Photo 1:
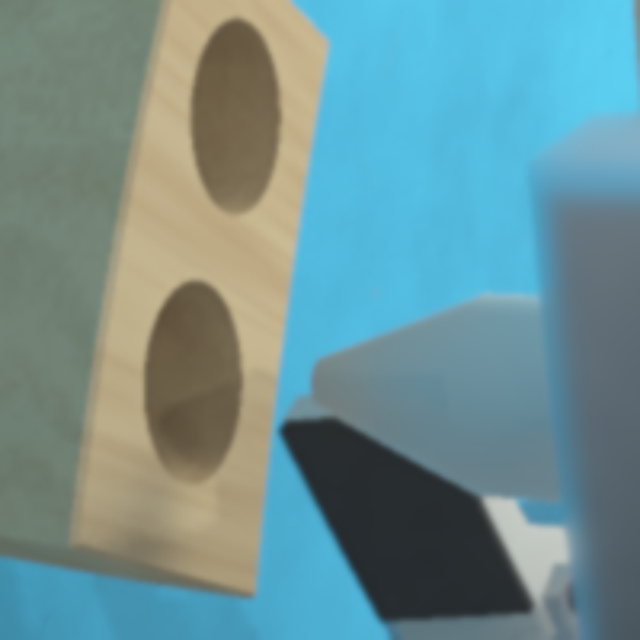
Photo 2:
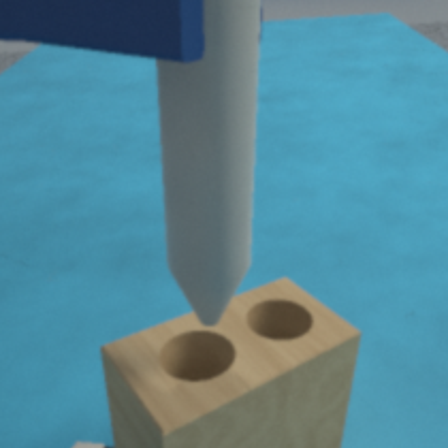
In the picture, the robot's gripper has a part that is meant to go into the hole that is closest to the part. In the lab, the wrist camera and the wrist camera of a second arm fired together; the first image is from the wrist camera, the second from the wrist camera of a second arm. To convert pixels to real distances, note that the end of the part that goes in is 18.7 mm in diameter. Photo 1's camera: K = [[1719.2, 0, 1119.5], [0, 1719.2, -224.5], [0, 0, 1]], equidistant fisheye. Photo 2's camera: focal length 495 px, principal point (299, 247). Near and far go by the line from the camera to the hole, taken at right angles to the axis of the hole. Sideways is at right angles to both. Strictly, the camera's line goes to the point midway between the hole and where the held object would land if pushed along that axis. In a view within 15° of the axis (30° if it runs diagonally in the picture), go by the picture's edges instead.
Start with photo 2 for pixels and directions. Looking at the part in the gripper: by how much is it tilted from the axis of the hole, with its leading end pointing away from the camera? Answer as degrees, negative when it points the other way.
0
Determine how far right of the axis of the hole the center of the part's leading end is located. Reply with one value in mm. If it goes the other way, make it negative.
3
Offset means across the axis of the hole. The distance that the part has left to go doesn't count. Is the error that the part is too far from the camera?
No
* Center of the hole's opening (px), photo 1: (195, 382)
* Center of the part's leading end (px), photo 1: (321, 382)
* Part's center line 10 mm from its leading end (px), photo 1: (418, 390)
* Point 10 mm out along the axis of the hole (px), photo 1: (287, 392)
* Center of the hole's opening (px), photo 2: (197, 354)
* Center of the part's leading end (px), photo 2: (209, 320)
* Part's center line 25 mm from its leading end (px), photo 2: (209, 229)
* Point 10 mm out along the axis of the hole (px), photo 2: (197, 323)
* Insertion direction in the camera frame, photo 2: [-0.08, 0.87, 0.48]
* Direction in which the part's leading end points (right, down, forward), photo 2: [-0.08, 0.87, 0.48]
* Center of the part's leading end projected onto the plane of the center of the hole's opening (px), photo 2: (209, 357)
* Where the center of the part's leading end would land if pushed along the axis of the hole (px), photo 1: (212, 371)
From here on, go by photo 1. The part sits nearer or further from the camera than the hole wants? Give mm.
Further, 3 mm.
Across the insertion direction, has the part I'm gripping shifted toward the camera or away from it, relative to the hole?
It has shifted away from the camera.
